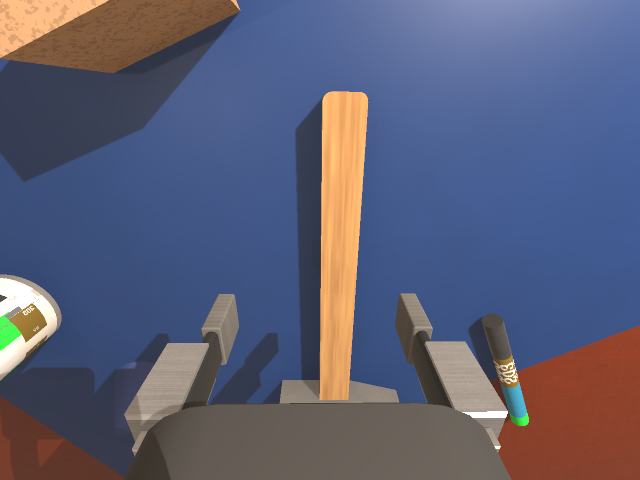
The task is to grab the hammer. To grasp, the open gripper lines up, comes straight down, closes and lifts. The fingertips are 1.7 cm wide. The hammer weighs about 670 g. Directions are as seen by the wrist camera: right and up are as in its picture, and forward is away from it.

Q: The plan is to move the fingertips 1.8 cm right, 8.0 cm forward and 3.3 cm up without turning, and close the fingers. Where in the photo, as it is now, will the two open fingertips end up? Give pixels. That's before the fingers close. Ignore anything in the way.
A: (291, 240) and (393, 240)

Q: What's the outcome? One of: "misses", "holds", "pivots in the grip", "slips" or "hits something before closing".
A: pivots in the grip

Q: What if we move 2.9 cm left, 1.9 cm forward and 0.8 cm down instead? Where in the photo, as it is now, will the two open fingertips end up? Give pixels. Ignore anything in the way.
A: (192, 317) and (333, 317)
